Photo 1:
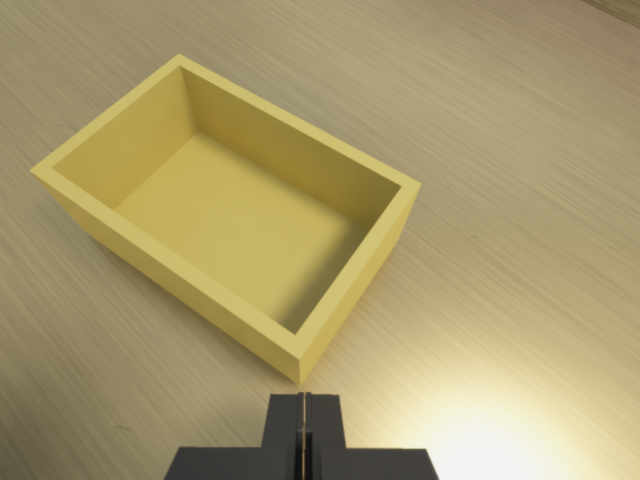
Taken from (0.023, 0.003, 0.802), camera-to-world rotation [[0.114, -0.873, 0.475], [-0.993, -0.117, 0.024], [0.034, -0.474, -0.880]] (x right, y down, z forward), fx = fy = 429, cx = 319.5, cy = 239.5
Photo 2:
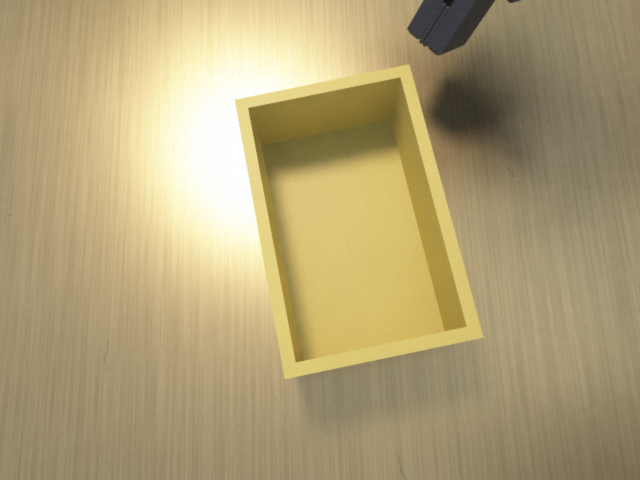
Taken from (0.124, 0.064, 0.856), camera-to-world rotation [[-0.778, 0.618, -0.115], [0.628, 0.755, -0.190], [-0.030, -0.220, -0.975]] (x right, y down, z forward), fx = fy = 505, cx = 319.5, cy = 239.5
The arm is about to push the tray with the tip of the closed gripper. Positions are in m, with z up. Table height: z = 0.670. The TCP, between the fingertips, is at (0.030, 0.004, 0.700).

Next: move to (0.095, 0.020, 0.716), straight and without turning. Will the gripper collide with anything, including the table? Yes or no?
Yes
